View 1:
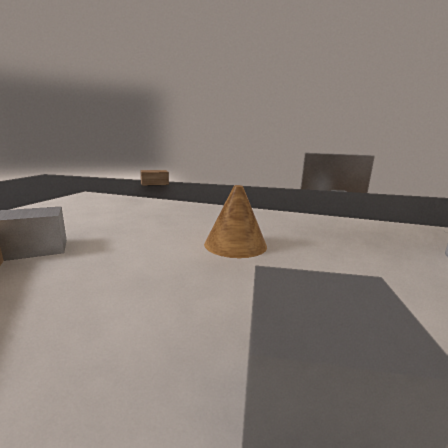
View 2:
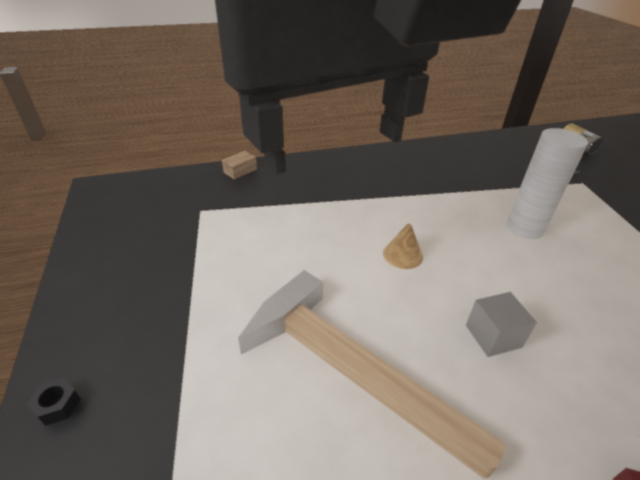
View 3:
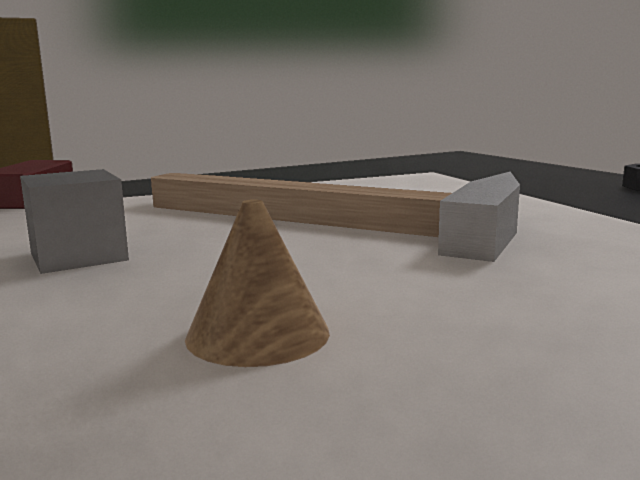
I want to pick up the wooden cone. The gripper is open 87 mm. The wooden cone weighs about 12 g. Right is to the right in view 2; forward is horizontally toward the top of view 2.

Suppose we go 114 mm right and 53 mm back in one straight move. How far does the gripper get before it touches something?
All the way
